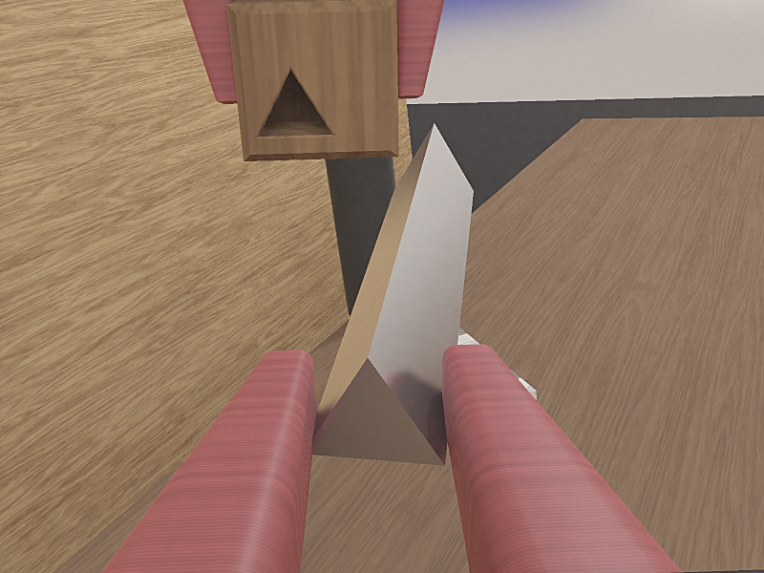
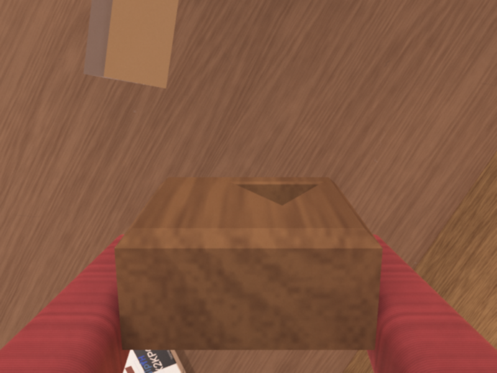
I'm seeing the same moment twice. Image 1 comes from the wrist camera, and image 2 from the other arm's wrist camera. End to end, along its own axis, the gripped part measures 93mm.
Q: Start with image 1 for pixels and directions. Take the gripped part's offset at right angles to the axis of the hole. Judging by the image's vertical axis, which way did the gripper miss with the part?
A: Down
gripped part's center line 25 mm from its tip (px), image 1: [423, 211]
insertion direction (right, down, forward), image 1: [-0.02, -0.42, 0.91]
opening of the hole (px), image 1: [293, 114]
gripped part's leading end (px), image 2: [118, 79]
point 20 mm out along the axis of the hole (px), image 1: [286, 131]
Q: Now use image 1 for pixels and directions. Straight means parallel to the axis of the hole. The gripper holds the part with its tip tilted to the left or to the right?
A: The tip is tilted to the right.
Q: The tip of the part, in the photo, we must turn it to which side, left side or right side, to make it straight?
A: left
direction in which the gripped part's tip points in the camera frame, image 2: [-0.17, 0.97, 0.16]
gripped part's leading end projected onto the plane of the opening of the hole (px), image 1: [426, 145]
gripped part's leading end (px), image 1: [434, 168]
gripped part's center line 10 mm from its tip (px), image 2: [124, 32]
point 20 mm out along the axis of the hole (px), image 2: [279, 91]
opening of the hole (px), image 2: [278, 188]
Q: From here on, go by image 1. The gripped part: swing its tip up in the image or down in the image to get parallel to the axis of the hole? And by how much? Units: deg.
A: 5 degrees down
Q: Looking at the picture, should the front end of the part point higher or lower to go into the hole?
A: lower
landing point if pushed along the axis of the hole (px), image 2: [125, 178]
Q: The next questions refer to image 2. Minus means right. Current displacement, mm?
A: 33.4 mm
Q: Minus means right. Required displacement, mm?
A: -33.4 mm
